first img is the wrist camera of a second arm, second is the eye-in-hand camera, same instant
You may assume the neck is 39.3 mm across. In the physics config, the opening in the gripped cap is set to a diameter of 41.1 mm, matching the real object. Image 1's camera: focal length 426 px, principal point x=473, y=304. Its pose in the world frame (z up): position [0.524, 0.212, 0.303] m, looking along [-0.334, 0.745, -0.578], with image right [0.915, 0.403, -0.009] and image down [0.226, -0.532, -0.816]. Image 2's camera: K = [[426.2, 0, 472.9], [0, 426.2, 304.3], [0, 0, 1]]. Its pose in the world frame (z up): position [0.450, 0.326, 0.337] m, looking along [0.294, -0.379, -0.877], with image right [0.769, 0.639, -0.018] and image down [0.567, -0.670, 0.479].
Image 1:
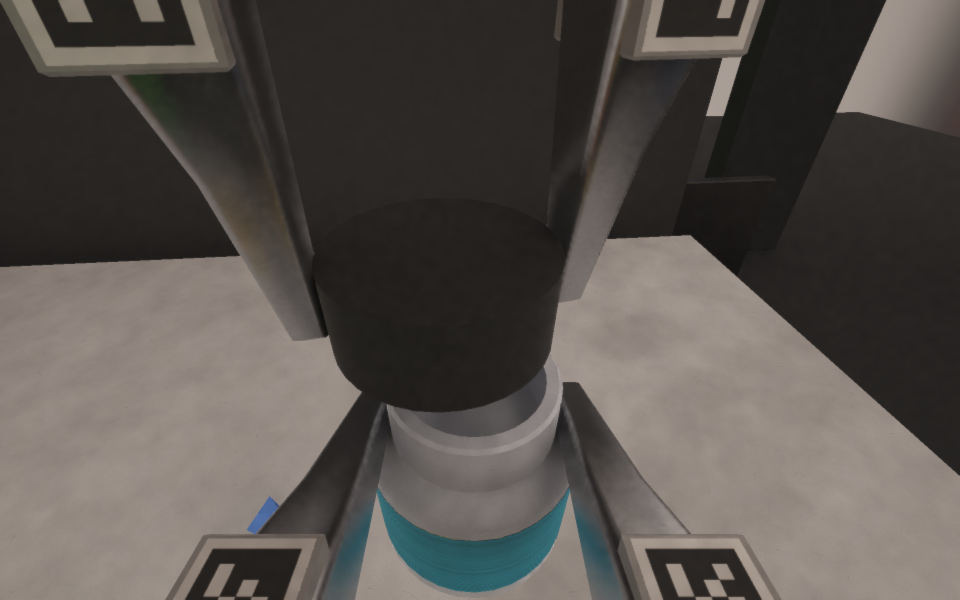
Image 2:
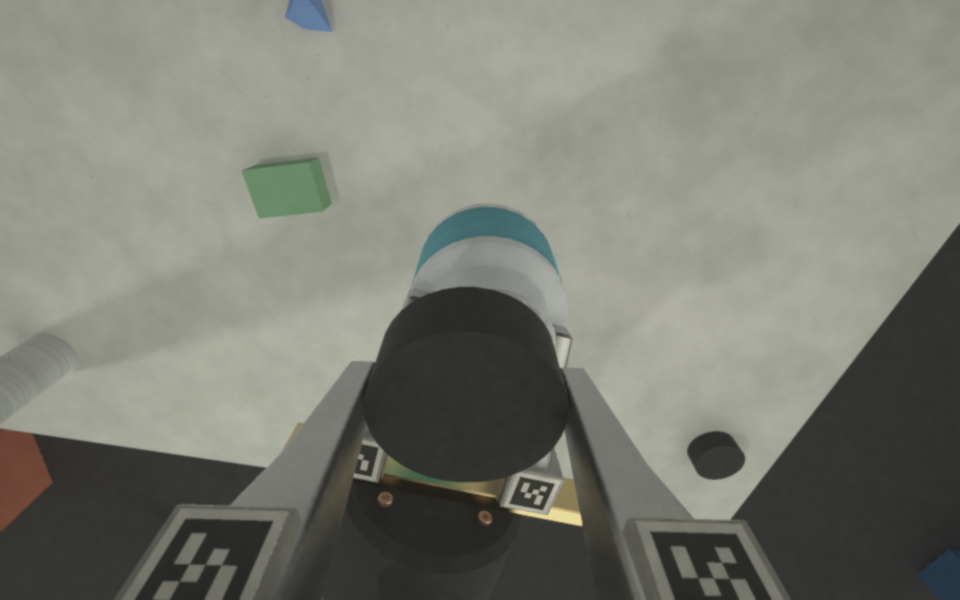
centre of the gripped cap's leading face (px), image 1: x=443, y=327
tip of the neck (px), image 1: x=473, y=374
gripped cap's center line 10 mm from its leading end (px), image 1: x=442, y=288
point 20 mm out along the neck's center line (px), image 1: x=473, y=303
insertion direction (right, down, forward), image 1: [0.00, 0.79, 0.61]
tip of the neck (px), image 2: x=487, y=349
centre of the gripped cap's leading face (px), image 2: x=467, y=362
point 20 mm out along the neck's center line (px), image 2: x=488, y=398
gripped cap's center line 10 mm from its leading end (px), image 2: x=467, y=388
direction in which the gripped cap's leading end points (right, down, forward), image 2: [0.01, -0.51, 0.86]
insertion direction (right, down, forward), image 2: [0.02, -0.52, 0.86]
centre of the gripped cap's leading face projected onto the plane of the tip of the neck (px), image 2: x=469, y=336
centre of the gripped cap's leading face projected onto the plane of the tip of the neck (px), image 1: x=445, y=366

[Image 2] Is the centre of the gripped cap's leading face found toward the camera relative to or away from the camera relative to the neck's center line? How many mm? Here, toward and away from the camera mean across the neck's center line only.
toward, 4.2 mm

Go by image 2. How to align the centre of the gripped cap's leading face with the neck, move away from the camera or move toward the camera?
away

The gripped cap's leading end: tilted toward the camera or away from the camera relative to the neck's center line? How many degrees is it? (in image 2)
away, 1°

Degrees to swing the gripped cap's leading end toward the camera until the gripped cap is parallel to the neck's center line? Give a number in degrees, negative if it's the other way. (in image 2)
1

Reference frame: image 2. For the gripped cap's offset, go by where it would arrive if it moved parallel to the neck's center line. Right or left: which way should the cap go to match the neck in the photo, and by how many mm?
Right, 5.3 mm

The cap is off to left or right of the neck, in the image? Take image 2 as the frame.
Left

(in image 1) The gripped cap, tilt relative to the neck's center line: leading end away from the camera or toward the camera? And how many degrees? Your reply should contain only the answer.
toward, 1°

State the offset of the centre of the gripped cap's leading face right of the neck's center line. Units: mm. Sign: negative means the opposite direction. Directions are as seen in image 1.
-6.1

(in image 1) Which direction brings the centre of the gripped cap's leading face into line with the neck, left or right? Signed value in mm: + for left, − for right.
-6.1
